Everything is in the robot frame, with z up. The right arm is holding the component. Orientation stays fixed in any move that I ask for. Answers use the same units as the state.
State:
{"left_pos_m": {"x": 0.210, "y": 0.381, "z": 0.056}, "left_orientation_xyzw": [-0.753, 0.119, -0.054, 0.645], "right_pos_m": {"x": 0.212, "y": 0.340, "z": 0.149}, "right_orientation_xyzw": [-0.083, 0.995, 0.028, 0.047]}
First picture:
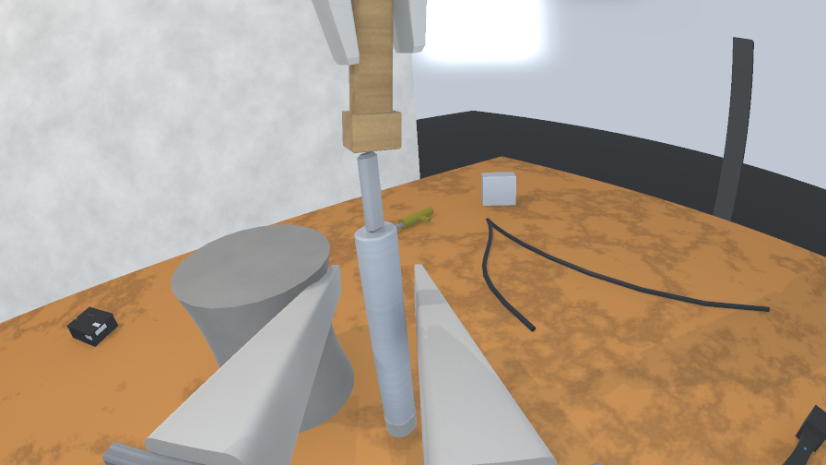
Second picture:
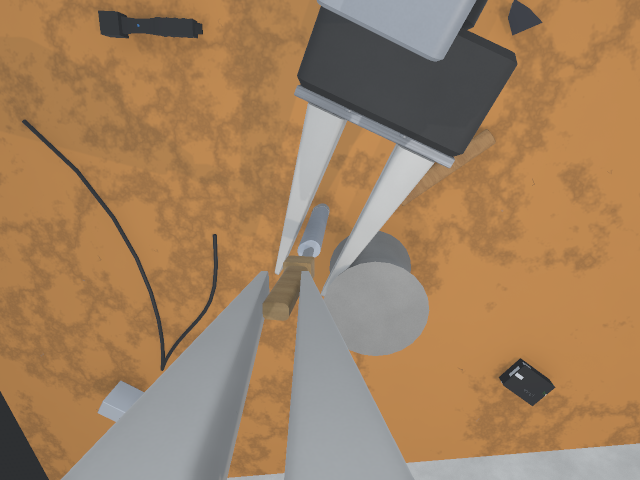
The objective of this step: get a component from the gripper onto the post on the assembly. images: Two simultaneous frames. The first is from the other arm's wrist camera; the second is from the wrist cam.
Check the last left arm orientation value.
[-0.753, 0.119, -0.054, 0.645]
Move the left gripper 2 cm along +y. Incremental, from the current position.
{"x": 0.000, "y": 0.020, "z": 0.000}
